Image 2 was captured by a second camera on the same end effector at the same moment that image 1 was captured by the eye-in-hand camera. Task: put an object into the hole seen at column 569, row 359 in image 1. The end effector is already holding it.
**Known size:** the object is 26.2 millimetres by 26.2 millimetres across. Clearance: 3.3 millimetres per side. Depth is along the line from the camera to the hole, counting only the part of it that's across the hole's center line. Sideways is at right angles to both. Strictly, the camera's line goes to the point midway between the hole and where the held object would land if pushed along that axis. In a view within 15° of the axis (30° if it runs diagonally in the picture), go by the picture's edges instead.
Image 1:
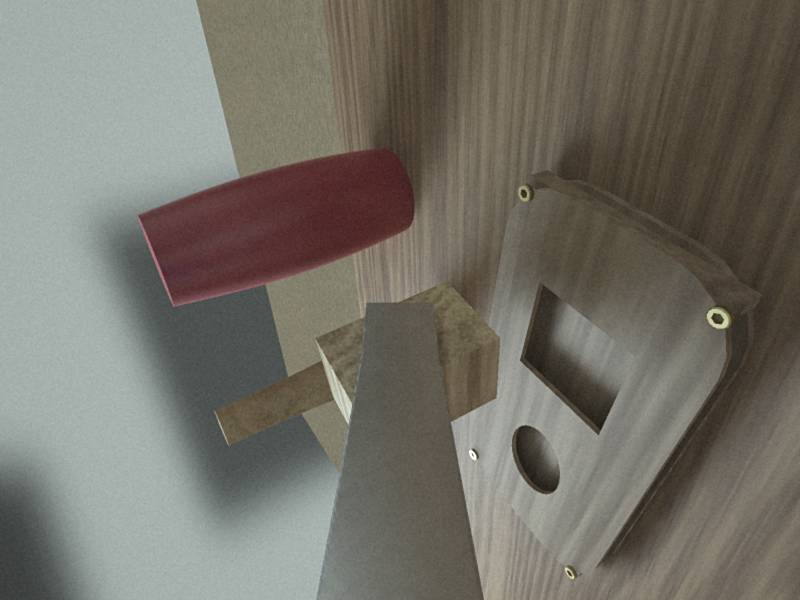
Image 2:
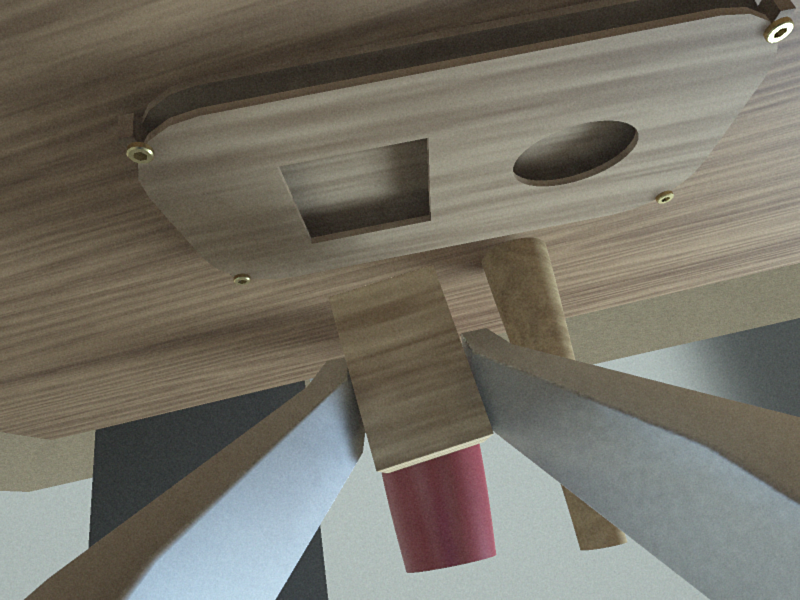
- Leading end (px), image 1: (471, 339)
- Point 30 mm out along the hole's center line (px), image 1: (485, 404)
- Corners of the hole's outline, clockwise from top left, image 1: (539, 281), (635, 356), (598, 435), (519, 360)
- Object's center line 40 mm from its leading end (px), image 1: (346, 399)
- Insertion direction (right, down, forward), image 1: [0.85, -0.34, 0.40]
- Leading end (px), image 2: (386, 298)
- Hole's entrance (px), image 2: (363, 197)
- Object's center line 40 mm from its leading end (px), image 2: (434, 450)
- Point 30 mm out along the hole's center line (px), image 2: (383, 309)
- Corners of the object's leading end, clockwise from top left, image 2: (328, 297), (433, 264), (434, 300), (346, 327)
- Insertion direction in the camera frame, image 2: [-0.18, -0.90, 0.40]
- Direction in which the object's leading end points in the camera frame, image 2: [-0.29, -0.90, 0.33]
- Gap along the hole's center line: 18.3 mm
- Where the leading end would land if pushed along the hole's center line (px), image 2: (375, 239)
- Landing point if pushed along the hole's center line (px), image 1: (519, 317)

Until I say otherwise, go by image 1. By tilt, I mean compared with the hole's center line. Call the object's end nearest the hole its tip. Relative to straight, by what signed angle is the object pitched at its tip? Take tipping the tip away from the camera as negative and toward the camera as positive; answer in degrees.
+8°

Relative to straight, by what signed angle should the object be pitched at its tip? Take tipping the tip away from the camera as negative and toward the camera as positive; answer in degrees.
-8°

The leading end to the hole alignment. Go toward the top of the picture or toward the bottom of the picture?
Down

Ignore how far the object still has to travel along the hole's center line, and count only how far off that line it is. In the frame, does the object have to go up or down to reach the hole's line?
It has to go down in the frame.

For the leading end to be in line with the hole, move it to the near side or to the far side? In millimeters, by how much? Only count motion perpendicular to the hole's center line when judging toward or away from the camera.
Near side, 11.3 mm

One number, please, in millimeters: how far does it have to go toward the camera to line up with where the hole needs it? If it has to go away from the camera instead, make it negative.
+11.3 mm

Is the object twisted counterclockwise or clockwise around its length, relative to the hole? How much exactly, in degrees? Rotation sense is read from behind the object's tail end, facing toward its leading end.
Counterclockwise, 1 deg

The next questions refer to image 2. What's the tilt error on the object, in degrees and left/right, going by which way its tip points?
7° left

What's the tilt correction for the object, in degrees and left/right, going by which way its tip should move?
7° right
